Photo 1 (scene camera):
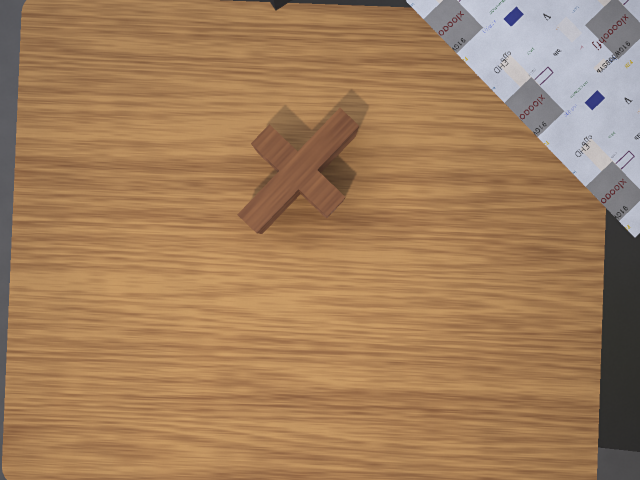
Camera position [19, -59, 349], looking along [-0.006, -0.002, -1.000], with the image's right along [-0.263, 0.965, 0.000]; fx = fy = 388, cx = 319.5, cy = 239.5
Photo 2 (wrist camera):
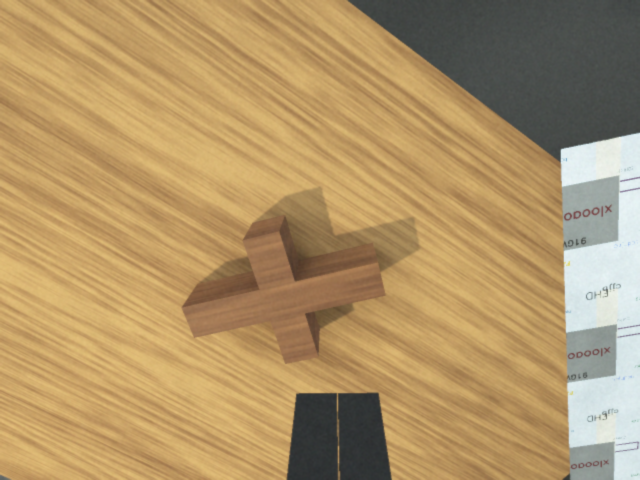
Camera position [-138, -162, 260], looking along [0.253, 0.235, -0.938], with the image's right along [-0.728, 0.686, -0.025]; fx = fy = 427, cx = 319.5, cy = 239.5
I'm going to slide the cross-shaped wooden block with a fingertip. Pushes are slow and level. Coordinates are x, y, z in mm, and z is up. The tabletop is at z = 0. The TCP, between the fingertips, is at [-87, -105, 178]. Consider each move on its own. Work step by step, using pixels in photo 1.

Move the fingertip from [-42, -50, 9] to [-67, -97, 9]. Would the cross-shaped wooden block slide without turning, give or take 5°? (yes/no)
Center of mass: [299, 173]
Path: [348, 178] to [304, 136]
Looking along the push, its line passes 28 mm right of the center of mass.
Pushing on the right turns it counterclockwise.
Answer: no

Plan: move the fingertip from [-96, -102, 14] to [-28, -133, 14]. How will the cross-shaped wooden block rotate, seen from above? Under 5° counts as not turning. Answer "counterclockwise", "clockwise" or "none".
Center of mass: [299, 173]
Path: [307, 101] to [252, 167]
Looking along the push, its line passes 35 mm right of the center of mass.
Pushing on the right turns it counterclockwise.
Answer: counterclockwise
